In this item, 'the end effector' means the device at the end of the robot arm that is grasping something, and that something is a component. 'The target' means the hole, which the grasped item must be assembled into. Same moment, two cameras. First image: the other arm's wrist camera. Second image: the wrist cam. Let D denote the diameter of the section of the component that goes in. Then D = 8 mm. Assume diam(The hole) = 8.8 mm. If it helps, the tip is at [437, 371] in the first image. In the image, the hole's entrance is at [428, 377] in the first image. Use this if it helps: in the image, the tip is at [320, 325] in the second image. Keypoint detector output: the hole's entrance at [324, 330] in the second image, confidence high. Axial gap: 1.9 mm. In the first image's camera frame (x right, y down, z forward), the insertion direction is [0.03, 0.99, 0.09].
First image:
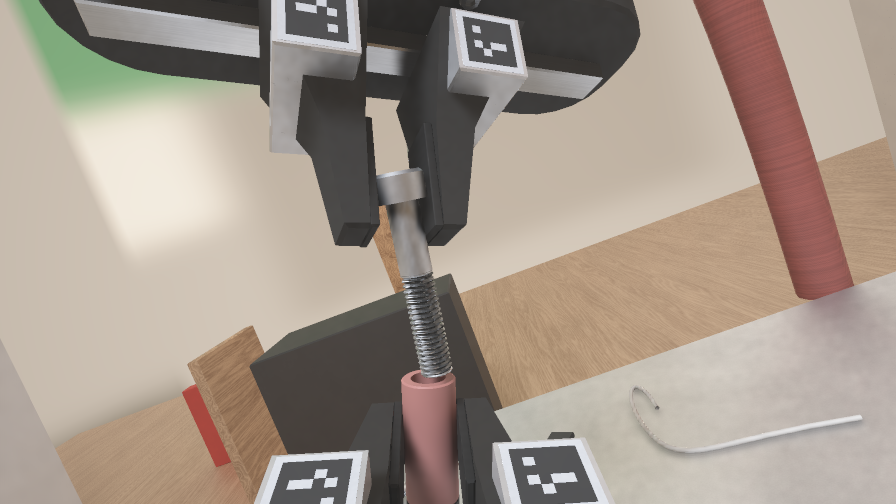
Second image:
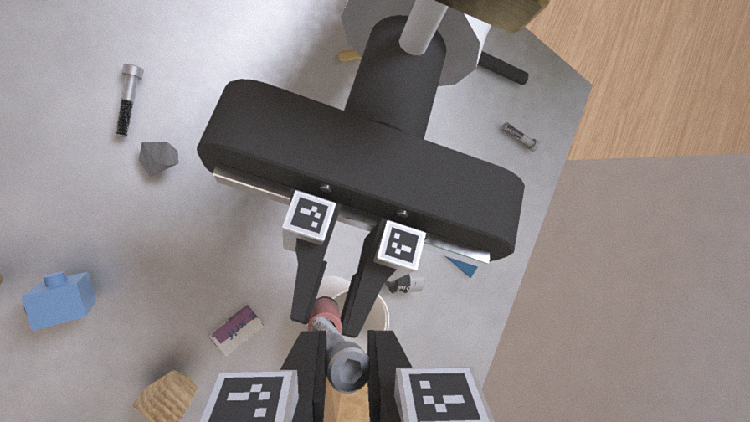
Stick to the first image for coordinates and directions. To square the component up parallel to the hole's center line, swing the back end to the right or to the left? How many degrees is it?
9.3° right
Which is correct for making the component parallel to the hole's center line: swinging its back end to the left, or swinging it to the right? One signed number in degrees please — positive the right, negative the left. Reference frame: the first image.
+9.3
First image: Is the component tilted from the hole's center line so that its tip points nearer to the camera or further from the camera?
further
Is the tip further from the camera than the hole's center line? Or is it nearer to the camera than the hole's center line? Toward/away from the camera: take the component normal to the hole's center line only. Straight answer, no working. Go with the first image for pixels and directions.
nearer
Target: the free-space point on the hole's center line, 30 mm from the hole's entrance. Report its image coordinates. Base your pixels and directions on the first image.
[423, 256]
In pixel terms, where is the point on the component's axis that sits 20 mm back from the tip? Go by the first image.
[420, 293]
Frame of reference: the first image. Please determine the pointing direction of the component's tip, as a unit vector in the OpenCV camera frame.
[0.19, 0.97, 0.15]
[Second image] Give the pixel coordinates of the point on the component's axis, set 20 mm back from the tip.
[330, 340]
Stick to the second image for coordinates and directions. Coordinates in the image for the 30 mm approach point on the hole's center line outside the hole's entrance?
[325, 355]
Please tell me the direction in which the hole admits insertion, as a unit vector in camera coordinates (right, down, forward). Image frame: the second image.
[-0.13, 0.02, 0.99]
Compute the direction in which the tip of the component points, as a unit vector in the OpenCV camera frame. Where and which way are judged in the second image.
[-0.29, 0.02, 0.96]
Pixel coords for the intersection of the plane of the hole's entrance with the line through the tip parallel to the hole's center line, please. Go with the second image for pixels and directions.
[320, 324]
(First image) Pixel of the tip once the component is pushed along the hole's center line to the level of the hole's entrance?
[437, 379]
